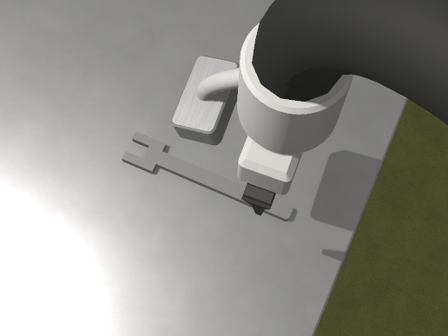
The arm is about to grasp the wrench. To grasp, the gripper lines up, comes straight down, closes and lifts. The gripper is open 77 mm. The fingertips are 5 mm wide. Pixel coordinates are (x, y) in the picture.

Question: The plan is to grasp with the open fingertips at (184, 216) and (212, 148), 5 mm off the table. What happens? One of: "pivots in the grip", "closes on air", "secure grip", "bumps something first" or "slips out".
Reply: secure grip
